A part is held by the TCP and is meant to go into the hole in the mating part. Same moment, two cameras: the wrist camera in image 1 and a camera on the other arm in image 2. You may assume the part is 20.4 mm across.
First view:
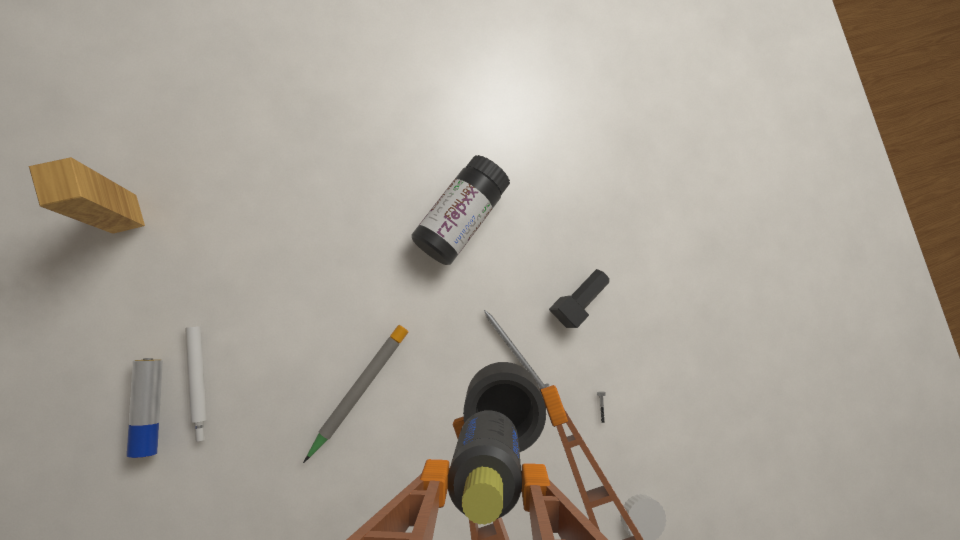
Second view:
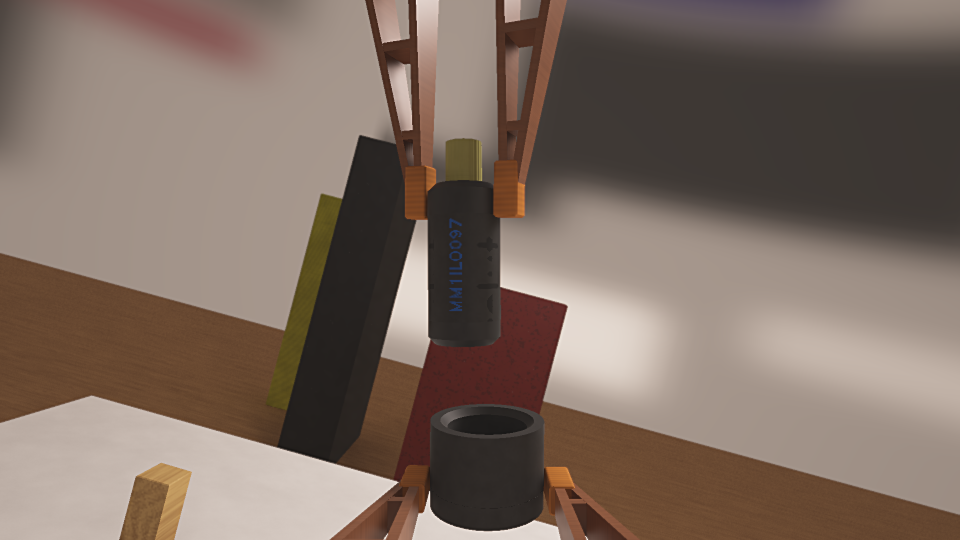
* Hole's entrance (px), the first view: (504, 413)
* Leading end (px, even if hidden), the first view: (488, 438)
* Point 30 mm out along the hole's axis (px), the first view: (506, 437)
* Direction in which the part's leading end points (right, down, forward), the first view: [0.05, 0.02, 1.00]
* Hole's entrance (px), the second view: (487, 419)
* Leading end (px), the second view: (464, 343)
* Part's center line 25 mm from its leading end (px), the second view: (464, 254)
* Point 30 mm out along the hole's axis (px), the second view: (487, 314)
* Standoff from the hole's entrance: 21.8 mm
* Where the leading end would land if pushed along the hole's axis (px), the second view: (464, 419)
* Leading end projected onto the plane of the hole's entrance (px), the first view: (489, 420)

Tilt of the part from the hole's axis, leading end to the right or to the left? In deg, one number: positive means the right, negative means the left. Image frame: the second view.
1

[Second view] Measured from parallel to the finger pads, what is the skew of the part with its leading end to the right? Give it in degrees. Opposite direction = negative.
1

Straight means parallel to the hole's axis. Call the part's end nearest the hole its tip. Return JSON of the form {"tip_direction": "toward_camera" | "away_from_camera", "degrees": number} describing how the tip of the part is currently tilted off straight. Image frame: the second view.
{"tip_direction": "toward_camera", "degrees": 2}

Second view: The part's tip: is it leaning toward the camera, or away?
toward

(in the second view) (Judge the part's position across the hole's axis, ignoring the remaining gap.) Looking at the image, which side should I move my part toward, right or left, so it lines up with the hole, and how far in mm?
Right, 6.6 mm

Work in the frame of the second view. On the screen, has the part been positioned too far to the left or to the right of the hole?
It has been positioned too far to the left.
